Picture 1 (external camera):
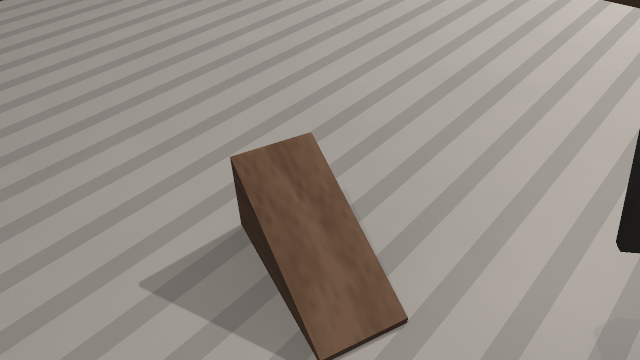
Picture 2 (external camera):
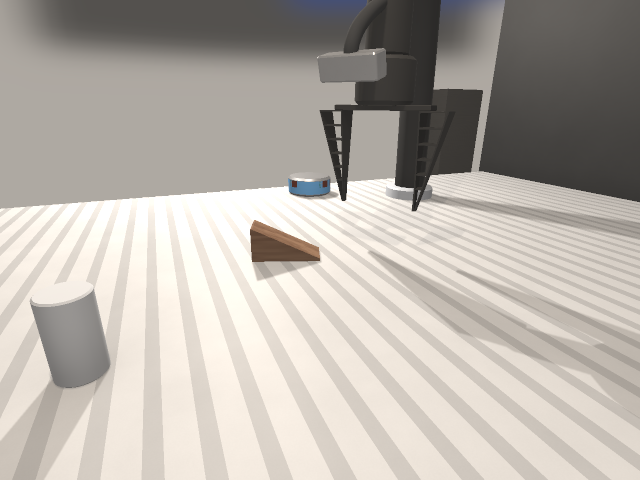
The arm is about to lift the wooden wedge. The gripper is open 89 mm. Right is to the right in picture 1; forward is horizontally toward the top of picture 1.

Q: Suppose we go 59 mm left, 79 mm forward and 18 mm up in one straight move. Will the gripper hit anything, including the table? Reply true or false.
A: false
